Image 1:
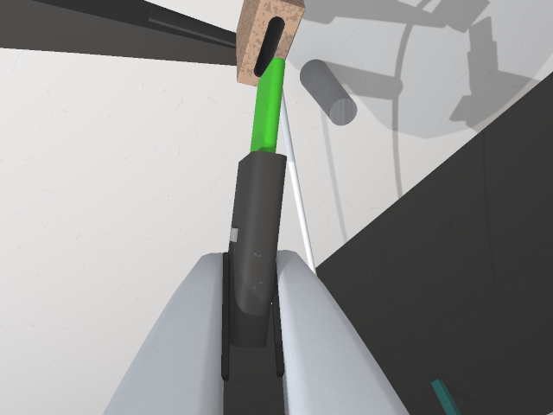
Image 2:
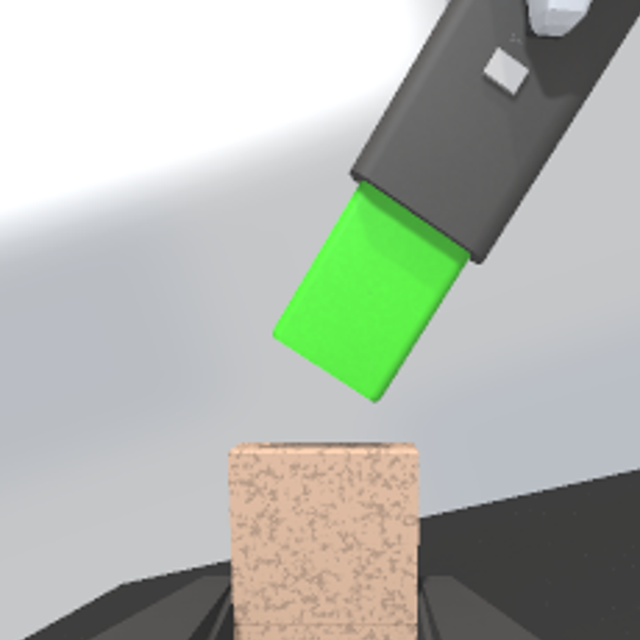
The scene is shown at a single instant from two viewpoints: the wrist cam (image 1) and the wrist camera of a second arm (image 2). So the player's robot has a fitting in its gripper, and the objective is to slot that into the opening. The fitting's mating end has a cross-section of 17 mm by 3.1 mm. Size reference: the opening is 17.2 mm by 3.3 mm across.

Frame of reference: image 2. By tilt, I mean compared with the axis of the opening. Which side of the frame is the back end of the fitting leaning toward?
Right

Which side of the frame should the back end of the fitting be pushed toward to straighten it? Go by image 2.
Left

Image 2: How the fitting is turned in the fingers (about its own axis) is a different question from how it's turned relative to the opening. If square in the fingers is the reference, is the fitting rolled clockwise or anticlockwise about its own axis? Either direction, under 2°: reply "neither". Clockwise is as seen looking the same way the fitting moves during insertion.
clockwise

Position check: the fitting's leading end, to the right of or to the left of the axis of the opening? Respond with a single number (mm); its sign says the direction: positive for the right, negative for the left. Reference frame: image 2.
0.0

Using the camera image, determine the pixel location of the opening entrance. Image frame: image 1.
(268, 49)

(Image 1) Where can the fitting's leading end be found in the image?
(270, 71)

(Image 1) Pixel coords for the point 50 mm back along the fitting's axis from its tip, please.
(248, 272)

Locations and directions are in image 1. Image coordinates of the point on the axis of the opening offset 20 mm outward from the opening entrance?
(273, 97)

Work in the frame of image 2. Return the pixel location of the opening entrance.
(325, 445)

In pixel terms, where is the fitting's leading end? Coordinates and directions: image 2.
(324, 370)

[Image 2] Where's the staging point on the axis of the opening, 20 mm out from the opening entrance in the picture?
(323, 292)

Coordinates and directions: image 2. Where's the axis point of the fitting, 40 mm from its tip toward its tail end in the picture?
(493, 93)

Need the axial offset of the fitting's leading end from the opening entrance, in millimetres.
10.1 mm

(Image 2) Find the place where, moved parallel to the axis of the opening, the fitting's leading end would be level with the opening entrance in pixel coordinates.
(325, 445)

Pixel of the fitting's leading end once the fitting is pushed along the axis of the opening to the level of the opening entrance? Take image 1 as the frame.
(268, 49)
